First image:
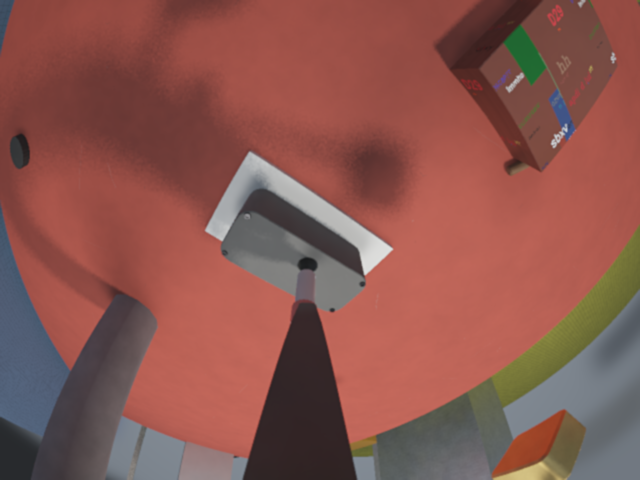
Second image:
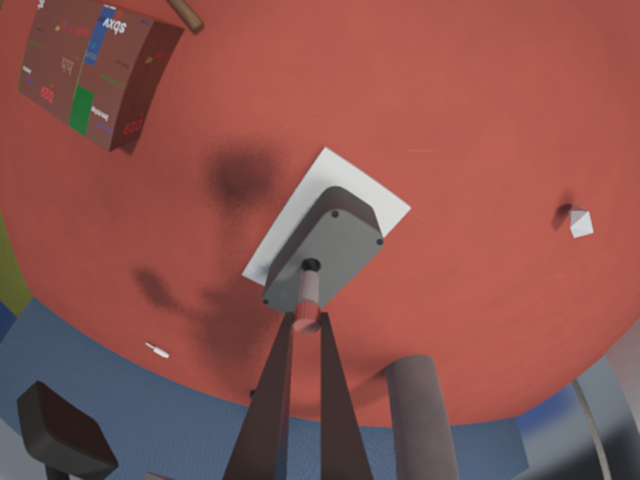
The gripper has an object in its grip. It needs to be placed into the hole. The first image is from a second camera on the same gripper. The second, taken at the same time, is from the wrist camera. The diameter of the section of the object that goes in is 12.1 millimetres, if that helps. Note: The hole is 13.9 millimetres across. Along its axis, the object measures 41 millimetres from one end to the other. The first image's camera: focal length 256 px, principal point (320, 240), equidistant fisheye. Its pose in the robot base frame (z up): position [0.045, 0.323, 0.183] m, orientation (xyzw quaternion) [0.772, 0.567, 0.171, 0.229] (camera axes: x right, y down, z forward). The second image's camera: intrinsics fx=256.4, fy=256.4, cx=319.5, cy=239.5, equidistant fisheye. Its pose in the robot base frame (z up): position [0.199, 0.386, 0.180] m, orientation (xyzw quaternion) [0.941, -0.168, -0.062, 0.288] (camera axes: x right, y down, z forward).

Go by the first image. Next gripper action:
It's lined up and straight, so guide it straight in.
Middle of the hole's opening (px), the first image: (307, 265)
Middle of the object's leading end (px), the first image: (306, 275)
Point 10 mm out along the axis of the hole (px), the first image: (307, 274)
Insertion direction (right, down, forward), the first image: [0.00, -0.55, 0.84]
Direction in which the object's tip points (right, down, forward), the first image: [0.01, -0.55, 0.83]
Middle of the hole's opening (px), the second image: (310, 266)
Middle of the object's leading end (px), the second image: (309, 276)
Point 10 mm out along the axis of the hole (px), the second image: (310, 275)
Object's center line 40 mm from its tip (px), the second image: (306, 325)
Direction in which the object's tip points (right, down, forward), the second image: [0.02, -0.57, 0.82]
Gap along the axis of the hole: 10.7 mm
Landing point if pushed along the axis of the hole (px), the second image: (310, 266)
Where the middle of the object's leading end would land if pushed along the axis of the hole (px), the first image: (307, 265)
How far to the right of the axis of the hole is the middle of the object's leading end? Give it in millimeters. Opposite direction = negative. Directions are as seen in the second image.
-0.1
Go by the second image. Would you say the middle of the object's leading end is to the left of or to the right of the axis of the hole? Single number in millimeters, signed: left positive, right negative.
0.1
